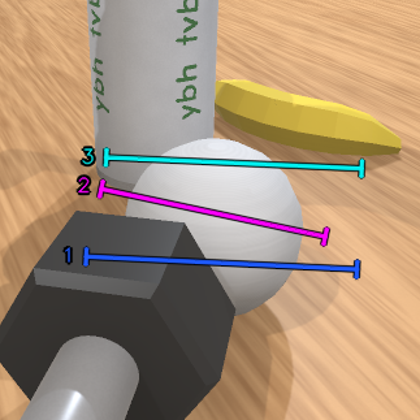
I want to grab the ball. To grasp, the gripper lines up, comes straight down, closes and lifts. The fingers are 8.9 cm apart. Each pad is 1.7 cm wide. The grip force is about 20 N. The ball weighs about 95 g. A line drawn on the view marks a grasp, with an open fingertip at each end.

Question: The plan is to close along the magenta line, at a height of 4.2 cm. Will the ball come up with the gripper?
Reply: Yes
